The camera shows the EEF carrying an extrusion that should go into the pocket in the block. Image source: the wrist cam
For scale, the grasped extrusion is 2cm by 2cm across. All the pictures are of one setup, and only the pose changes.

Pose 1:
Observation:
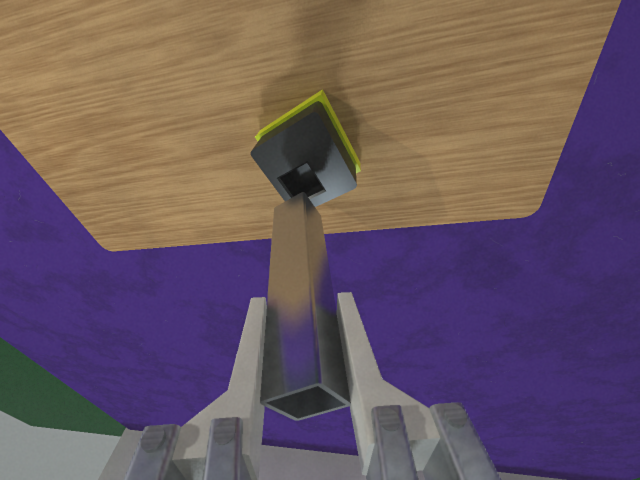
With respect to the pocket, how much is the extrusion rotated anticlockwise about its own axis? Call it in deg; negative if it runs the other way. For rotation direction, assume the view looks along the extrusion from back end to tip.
-0.8

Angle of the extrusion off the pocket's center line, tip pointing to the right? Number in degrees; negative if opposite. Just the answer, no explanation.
-9.3

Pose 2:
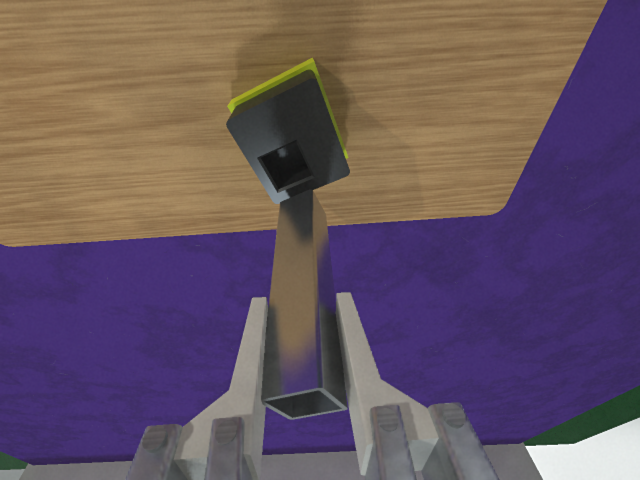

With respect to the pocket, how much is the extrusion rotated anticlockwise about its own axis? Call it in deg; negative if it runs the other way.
2.3

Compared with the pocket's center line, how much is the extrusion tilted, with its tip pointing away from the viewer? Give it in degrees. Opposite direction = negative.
-1.6

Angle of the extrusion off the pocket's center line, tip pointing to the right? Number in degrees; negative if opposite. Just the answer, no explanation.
1.8

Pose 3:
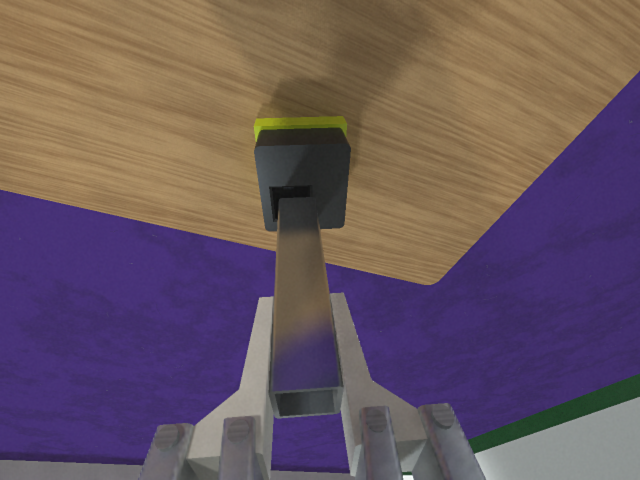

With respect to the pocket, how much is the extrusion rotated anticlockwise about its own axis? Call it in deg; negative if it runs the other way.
0.0

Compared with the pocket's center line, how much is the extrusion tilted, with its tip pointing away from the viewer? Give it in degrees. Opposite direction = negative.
0.0

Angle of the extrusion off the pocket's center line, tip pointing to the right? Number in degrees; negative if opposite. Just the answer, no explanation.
0.0

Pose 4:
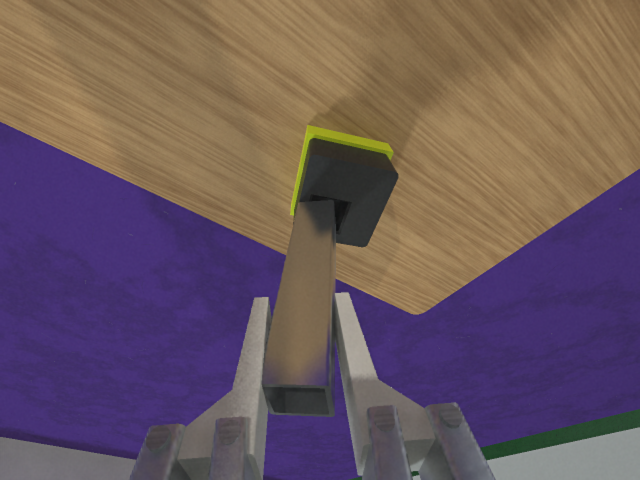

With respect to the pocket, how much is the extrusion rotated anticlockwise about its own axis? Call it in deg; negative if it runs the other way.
19.3

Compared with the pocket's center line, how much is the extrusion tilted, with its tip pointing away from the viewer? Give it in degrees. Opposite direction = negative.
1.7

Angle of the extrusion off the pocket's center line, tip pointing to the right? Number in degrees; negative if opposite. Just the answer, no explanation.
4.7

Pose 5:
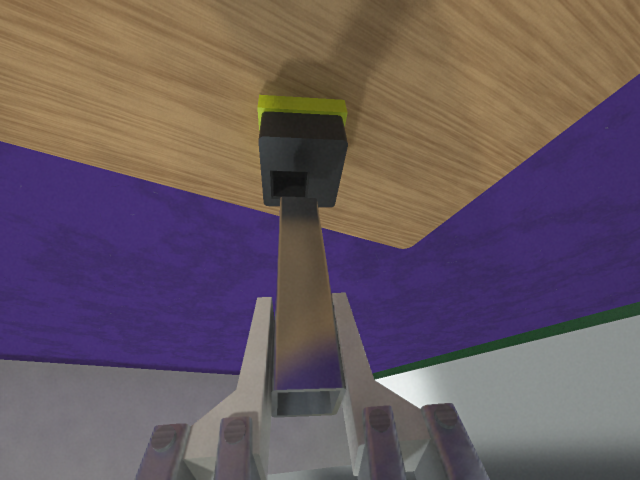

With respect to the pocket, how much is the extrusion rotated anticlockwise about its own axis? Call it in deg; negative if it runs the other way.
-1.3

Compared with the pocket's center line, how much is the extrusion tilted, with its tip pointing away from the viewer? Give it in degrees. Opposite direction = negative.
14.1

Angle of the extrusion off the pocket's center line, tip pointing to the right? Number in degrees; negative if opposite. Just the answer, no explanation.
-0.6

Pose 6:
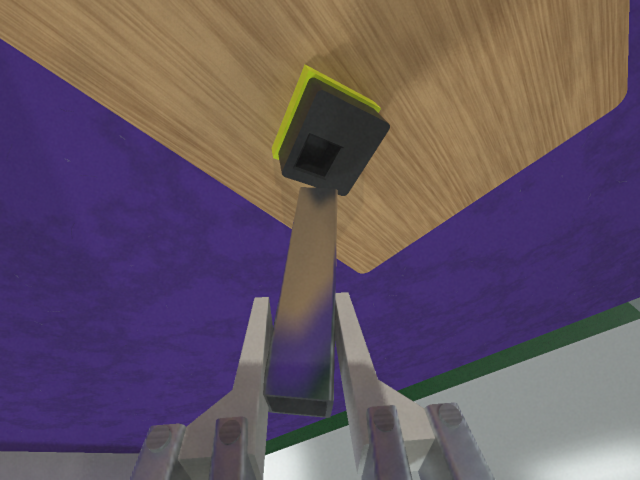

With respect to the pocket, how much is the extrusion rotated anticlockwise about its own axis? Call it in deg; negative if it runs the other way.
26.1

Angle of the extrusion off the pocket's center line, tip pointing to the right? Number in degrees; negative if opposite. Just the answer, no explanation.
14.2

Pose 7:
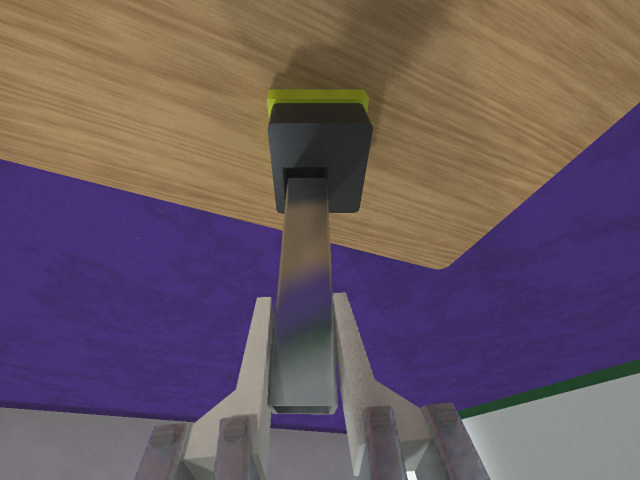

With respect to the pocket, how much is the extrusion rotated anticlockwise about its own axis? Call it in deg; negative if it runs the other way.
0.6

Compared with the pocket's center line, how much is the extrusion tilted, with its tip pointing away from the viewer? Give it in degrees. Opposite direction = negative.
-5.8

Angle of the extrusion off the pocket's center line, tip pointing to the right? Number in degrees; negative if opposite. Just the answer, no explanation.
2.2

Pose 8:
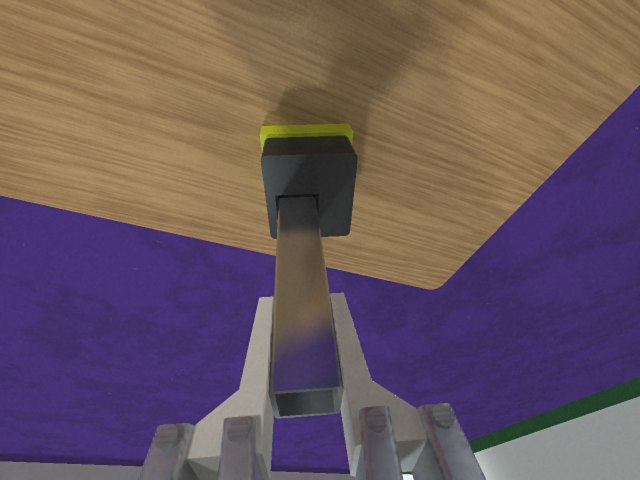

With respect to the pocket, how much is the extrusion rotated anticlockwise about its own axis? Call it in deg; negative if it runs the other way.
0.0

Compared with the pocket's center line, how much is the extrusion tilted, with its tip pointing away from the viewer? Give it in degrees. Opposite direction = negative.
0.0

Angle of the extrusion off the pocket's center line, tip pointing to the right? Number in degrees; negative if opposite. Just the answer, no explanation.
0.0
